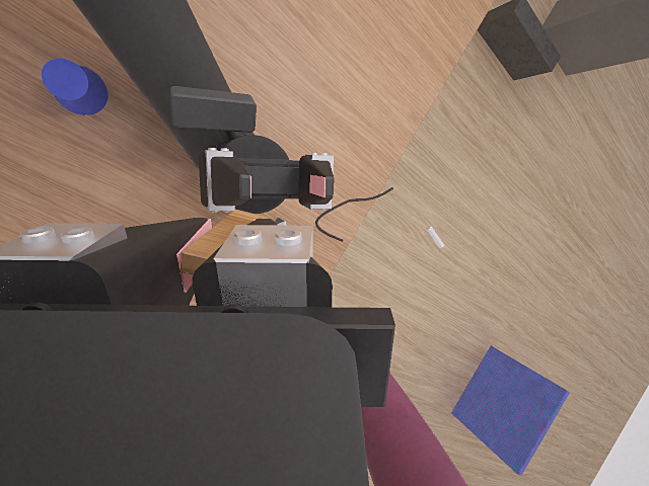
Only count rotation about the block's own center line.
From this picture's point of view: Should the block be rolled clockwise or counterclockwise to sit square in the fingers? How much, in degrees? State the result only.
counterclockwise, 13.6°

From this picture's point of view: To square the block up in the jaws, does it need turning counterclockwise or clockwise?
counterclockwise

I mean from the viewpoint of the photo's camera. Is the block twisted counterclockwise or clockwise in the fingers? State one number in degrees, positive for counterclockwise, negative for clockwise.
-13.6
